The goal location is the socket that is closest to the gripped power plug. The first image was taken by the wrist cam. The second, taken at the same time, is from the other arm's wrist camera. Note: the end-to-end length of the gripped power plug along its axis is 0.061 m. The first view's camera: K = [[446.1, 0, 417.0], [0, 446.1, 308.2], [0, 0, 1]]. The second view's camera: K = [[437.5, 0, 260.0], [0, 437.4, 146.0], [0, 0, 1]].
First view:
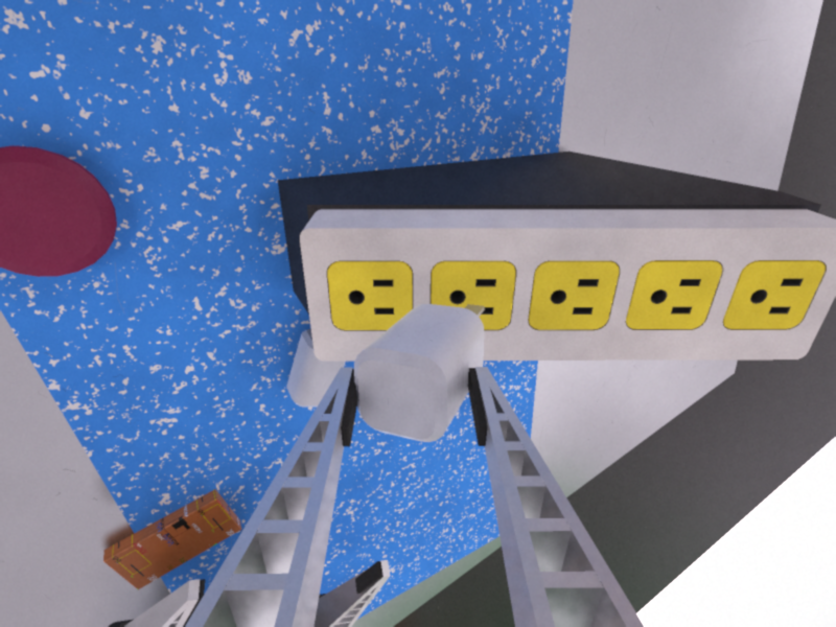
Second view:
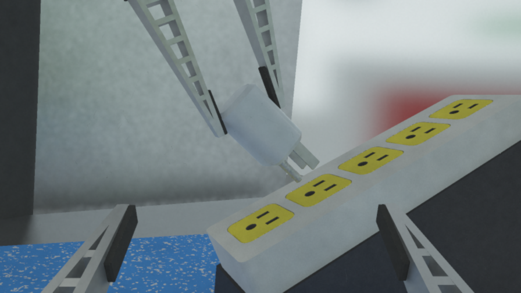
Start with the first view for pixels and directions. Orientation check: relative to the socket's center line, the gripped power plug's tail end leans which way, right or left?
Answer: Left
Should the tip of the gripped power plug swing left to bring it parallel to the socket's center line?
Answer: Yes
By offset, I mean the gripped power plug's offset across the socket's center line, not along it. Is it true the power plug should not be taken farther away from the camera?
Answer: Yes
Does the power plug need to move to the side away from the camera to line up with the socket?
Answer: No
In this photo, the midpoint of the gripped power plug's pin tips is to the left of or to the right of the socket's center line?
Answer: Left
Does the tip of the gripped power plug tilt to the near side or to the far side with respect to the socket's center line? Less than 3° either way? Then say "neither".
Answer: Far side
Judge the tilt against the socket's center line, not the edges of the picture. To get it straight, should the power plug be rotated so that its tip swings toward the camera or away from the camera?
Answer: Toward the camera
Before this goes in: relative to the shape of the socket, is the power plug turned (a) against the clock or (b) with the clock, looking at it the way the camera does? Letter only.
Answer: a
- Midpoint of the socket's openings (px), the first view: [472, 297]
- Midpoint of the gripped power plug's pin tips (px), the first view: [462, 320]
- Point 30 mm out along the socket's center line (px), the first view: [482, 335]
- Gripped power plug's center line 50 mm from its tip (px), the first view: [411, 381]
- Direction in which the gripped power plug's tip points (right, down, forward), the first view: [0.38, -0.32, 0.87]
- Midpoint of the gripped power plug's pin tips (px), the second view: [305, 172]
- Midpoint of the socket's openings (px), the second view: [317, 189]
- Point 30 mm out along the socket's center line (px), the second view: [301, 144]
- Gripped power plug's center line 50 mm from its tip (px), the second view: [245, 112]
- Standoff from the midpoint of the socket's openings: 14.4 mm
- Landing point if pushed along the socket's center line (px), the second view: [313, 194]
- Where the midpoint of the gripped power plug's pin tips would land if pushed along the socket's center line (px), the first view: [459, 303]
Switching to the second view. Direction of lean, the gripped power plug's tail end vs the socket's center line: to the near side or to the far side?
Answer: Near side
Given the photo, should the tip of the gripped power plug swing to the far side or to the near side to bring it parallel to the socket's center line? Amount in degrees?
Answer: Near side, 3.4°
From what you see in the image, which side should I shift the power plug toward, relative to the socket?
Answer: The right
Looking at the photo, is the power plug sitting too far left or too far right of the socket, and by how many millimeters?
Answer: Too far left, 3.3 mm
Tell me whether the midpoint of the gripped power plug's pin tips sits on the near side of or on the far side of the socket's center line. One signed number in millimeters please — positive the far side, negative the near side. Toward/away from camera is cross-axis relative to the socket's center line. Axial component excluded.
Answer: -4.7
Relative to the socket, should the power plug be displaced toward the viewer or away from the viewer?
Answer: Away from the viewer
